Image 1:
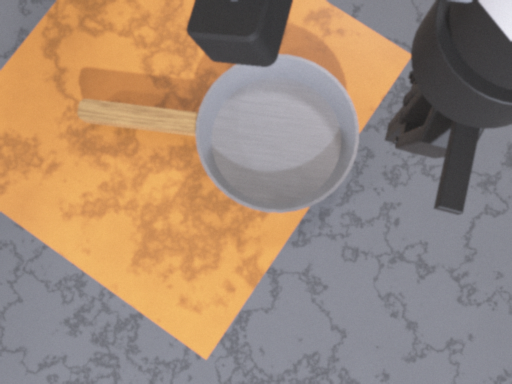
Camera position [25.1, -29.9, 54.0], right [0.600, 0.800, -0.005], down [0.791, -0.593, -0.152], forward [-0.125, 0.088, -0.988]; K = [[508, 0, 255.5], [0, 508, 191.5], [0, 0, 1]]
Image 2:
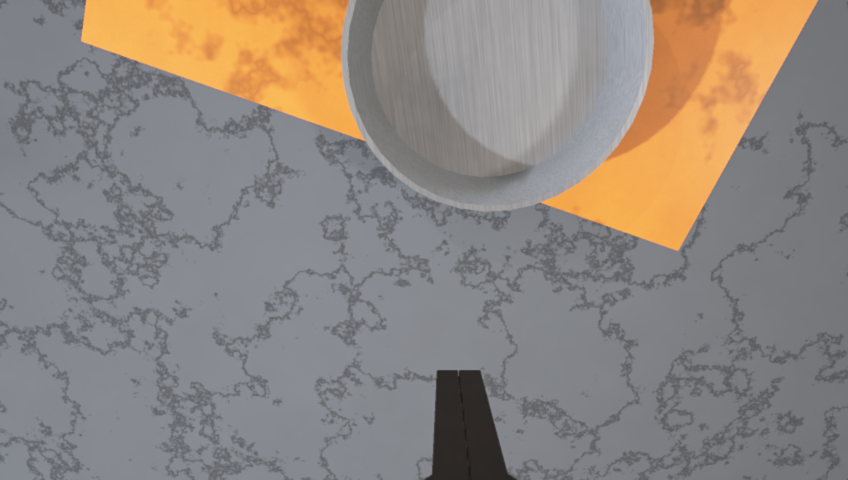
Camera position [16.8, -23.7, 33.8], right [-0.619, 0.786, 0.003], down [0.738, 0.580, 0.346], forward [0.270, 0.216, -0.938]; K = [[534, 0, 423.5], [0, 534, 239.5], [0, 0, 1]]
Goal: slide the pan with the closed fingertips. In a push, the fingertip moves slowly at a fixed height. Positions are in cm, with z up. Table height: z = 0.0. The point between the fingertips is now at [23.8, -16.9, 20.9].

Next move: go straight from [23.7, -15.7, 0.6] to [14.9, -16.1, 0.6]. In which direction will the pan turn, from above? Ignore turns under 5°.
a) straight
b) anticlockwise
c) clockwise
b
